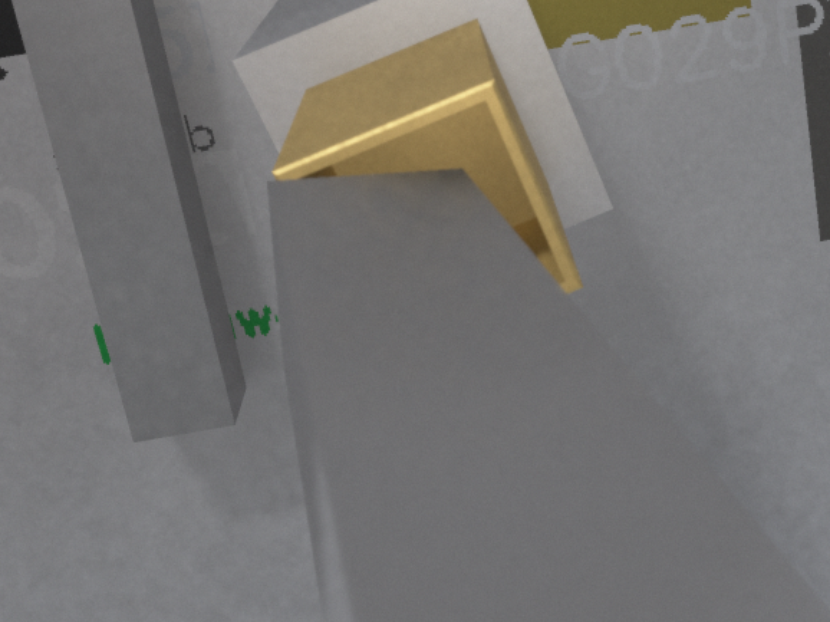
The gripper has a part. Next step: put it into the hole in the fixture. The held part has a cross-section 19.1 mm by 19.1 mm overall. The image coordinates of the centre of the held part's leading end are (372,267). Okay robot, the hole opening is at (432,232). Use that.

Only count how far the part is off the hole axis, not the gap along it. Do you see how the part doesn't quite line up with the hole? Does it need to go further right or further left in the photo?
It needs to go further right.
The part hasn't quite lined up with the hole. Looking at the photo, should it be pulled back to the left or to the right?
It should be pulled back to the right.
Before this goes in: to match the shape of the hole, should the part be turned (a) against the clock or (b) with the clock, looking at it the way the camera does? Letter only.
a
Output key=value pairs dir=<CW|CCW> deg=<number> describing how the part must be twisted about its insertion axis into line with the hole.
dir=CCW deg=21
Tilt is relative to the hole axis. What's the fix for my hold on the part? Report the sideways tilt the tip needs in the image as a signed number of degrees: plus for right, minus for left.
8°
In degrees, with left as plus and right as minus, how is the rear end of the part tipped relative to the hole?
-8°
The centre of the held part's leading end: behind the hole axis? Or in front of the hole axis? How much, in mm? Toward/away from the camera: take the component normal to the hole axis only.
2 mm behind
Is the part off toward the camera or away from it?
away
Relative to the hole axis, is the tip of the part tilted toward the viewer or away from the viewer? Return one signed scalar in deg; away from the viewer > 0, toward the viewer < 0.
+2
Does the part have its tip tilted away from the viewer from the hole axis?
Yes
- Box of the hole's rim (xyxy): [292, 100, 565, 358]
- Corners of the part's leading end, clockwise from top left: (266,181), (462,168), (470,347), (283,366)
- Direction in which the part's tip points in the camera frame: [-0.29, -0.29, 0.91]
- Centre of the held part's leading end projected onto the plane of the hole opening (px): (374,247)
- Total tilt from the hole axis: 8°
